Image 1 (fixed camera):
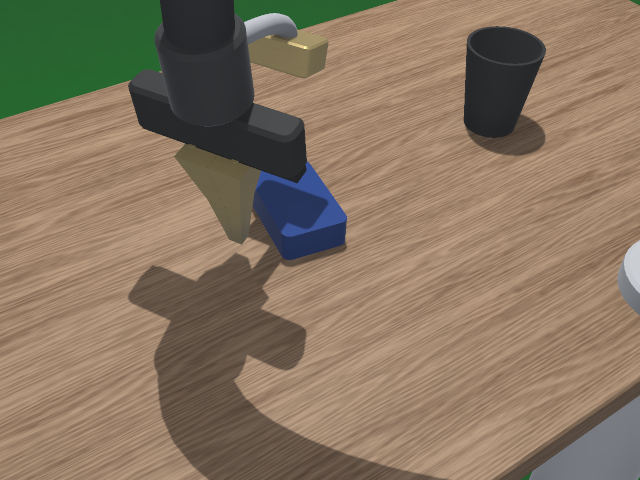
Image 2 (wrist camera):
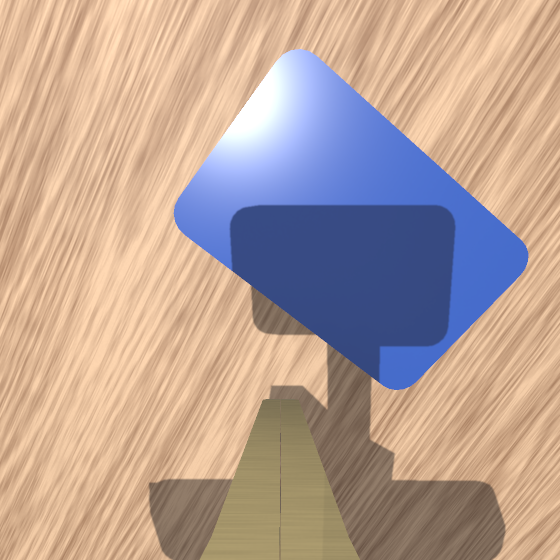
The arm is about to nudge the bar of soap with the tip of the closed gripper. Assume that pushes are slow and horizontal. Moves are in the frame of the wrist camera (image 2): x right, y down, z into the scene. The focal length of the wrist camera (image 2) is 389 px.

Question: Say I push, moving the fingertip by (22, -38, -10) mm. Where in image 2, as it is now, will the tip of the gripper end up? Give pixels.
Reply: (354, 292)

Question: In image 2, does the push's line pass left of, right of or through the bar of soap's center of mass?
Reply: Right of it

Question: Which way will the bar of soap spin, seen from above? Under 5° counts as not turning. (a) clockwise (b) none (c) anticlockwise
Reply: c
